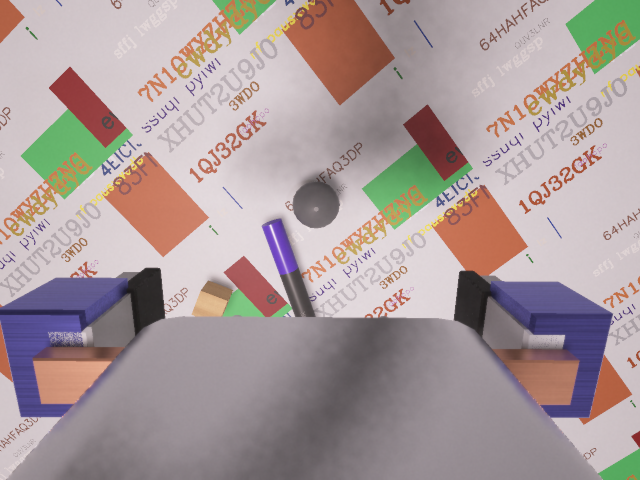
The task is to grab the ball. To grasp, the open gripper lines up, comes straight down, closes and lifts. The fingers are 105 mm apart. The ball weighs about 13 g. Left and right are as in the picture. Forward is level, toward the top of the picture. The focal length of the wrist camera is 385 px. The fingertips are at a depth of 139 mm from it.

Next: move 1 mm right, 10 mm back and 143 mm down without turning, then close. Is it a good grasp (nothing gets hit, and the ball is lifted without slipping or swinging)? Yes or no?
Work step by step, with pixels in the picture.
Open fingertips: [240, 232] and [385, 234]
Their height above the table: 23 mm
Way in: clear.
The fingers overlap it by 9 mm from their tips.
They meet a corner or a slope.
That's too steep for friction to hold.
Answer: No
